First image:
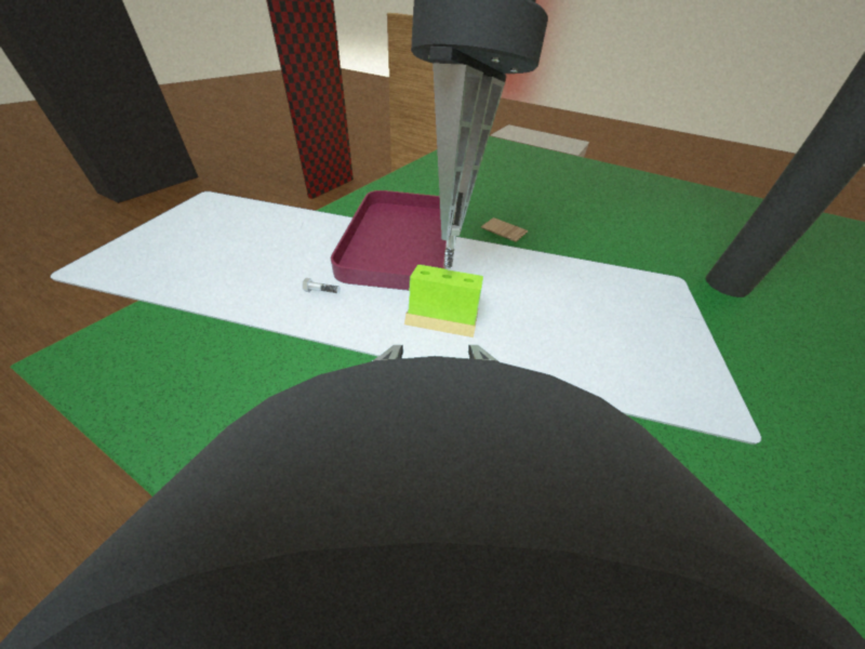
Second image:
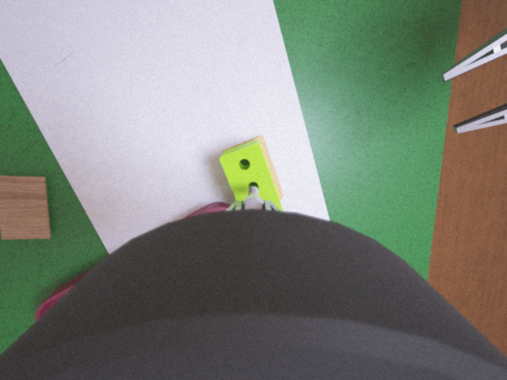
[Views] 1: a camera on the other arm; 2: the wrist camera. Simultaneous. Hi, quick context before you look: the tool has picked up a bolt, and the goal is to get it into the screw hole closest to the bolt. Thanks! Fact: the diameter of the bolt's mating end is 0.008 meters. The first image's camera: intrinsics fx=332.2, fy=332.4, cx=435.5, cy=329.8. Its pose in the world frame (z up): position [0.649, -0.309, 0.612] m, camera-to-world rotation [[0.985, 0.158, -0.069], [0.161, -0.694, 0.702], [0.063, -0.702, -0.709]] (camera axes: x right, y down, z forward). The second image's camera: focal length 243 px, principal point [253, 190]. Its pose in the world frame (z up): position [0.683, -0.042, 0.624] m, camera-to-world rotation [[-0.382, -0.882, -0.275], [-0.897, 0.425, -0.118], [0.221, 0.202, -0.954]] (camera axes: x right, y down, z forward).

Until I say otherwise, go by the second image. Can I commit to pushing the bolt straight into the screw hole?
Yes. It's lined up and straight, so slide it straight in.
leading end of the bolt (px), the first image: [447, 266]
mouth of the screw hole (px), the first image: [446, 276]
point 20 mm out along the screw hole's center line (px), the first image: [449, 255]
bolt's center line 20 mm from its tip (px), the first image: [450, 244]
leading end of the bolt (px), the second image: [253, 190]
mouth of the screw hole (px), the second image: [253, 187]
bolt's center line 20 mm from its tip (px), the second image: [253, 199]
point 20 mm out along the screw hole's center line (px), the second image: [253, 194]
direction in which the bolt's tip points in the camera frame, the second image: [-0.01, -0.29, 0.96]
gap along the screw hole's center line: 9.4 mm
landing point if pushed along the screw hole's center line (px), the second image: [253, 187]
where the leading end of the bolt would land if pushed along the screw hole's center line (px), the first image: [446, 276]
